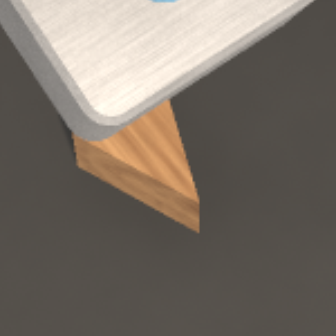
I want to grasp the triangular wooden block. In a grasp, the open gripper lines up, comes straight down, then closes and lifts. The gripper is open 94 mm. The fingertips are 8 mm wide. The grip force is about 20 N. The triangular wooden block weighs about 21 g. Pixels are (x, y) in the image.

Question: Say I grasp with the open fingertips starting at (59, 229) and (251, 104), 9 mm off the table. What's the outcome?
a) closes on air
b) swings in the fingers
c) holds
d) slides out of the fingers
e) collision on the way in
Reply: c
